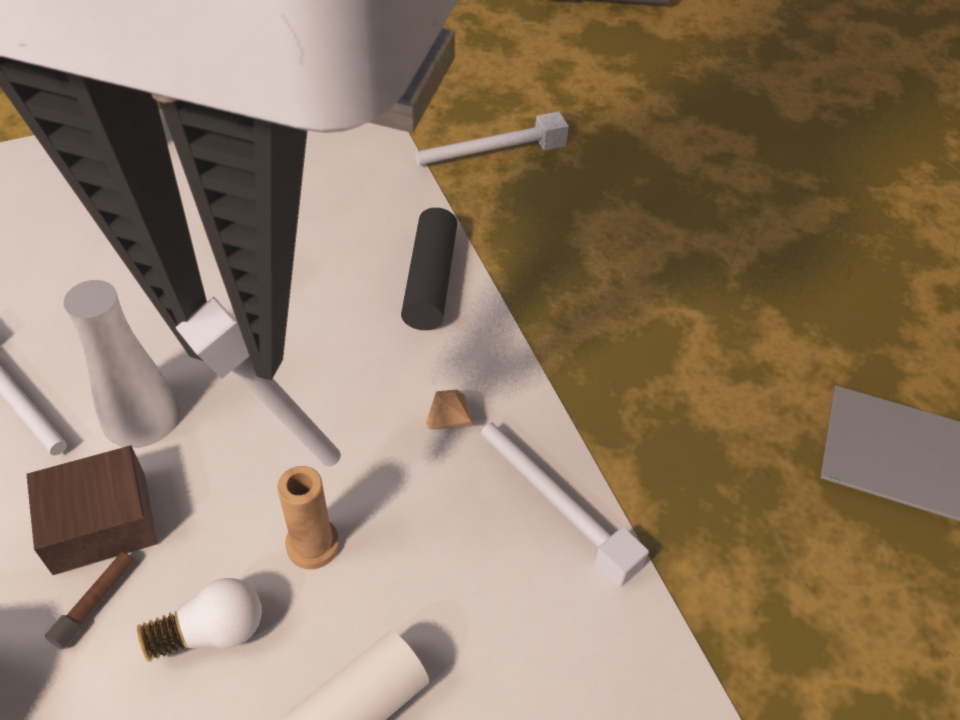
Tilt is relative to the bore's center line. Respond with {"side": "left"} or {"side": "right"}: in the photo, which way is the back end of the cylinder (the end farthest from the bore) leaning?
{"side": "left"}
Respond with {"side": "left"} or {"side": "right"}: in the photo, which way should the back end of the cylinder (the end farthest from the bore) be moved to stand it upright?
{"side": "right"}
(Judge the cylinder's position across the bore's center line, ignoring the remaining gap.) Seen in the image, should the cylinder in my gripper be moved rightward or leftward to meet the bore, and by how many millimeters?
Leftward, 10 mm
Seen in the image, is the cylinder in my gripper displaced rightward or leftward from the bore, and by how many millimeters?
Rightward, 10 mm
